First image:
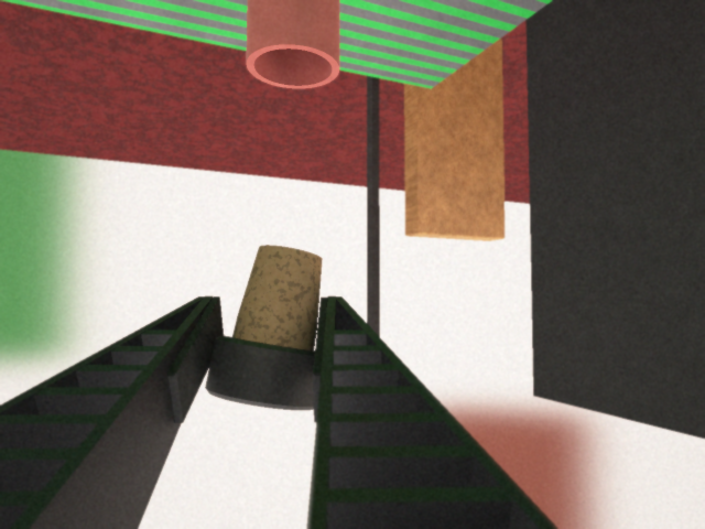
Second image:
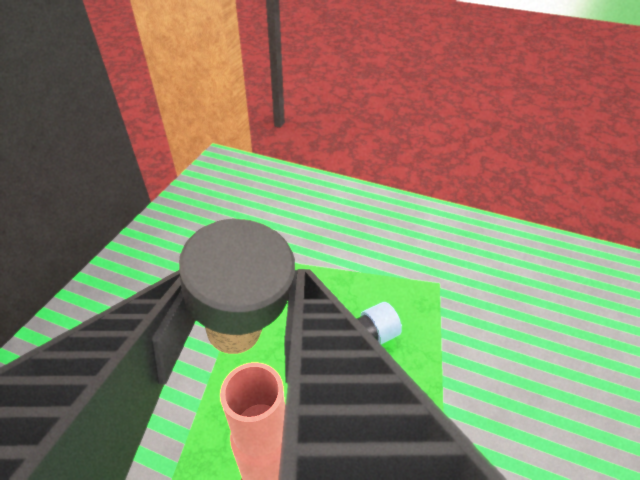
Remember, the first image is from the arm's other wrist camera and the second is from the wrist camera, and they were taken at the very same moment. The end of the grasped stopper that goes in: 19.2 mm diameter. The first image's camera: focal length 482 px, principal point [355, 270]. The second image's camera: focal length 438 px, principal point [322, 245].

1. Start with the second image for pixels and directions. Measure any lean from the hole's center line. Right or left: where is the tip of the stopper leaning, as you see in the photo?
left
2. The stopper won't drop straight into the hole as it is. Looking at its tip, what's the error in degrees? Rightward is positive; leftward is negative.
-7°
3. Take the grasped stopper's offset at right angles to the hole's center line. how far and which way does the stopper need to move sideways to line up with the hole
1.5 mm right
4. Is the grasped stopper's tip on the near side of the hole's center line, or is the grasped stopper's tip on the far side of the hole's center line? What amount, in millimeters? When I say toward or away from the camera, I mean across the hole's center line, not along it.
4.1 mm to the near side
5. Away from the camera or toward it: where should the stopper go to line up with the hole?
Away from it
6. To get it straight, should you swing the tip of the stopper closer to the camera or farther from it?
closer
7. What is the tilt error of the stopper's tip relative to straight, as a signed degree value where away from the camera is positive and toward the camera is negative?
+8°
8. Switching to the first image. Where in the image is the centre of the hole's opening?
[293, 68]
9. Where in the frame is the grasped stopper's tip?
[290, 253]
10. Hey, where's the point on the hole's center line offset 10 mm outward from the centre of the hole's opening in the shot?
[293, 106]
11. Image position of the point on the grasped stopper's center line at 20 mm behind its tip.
[275, 334]
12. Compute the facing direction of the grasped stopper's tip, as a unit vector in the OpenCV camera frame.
[0.16, -0.97, 0.16]
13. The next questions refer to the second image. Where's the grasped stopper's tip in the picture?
[234, 329]
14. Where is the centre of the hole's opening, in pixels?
[251, 390]
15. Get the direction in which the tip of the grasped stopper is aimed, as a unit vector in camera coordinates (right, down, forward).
[-0.19, 0.61, 0.77]
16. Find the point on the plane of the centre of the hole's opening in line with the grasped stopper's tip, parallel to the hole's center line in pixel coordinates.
[250, 401]
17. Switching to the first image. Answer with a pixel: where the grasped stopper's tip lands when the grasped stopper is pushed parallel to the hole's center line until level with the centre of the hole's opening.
[292, 60]
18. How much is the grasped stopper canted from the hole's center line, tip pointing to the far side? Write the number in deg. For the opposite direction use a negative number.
5
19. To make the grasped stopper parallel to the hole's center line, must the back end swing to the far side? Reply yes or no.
yes
